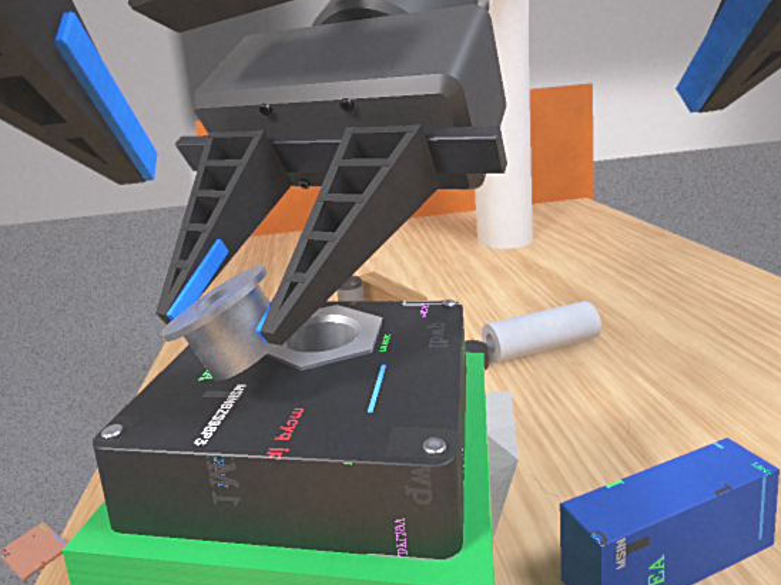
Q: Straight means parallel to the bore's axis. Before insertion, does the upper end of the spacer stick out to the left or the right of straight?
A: left
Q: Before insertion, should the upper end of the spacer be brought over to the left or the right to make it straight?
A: right
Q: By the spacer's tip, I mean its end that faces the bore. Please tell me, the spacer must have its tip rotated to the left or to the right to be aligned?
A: To the left.
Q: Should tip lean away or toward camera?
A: away
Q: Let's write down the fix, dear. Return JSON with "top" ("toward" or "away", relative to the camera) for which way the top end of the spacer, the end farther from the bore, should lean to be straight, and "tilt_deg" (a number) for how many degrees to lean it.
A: {"top": "toward", "tilt_deg": 8}
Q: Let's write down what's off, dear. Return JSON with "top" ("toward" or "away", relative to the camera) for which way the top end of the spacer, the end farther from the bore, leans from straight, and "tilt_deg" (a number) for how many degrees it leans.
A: {"top": "away", "tilt_deg": 8}
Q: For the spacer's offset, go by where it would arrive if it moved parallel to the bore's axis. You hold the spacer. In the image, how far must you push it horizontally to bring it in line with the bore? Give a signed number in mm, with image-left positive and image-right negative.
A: -23.0 mm
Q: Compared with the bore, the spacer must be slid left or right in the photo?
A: Right
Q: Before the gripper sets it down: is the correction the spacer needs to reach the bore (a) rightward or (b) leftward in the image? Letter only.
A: a
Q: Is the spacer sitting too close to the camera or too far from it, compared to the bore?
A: Too close
